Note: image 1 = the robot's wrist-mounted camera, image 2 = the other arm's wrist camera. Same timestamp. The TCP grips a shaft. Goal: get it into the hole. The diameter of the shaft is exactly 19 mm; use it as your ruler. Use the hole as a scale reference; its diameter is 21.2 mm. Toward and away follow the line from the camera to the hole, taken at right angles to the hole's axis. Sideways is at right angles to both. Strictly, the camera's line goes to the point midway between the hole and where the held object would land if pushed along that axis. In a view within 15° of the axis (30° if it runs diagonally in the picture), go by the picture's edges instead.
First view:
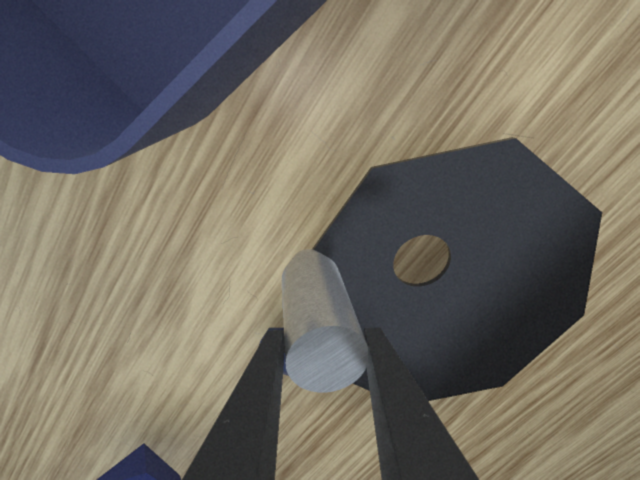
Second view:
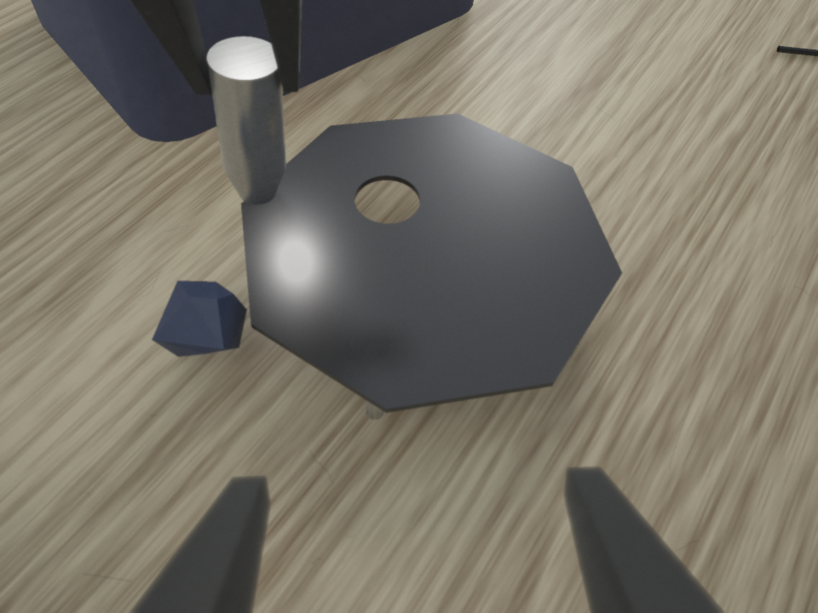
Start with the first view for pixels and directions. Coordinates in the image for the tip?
[307, 264]
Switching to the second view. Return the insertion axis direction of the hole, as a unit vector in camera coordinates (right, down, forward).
[-0.05, 0.57, 0.82]
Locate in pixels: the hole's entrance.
[387, 198]
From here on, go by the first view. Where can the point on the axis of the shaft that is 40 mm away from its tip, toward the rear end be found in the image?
[322, 336]
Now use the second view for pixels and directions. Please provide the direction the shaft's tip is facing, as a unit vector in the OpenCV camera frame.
[-0.11, 0.60, 0.79]
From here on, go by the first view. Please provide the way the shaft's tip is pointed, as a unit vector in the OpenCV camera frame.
[-0.13, -0.40, 0.91]
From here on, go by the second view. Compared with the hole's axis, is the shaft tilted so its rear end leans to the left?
no
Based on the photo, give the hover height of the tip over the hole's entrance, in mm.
0.6 mm
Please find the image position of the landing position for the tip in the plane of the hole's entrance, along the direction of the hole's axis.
[257, 192]
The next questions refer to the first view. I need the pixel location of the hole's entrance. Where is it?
[422, 261]
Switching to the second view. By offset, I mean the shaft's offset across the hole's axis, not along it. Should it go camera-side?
Yes.
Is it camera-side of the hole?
No.
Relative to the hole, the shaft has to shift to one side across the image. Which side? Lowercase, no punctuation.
right
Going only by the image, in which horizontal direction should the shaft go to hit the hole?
Rightward
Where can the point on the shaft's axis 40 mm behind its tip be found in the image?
[247, 85]
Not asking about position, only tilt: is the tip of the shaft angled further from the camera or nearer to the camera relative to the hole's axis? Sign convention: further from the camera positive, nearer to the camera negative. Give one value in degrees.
-2
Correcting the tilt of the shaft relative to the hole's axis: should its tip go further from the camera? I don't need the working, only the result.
yes
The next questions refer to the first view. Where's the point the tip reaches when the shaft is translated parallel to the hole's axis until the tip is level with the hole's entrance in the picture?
[307, 263]
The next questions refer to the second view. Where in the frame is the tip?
[257, 191]
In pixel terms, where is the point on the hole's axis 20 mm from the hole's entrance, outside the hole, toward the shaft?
[388, 151]
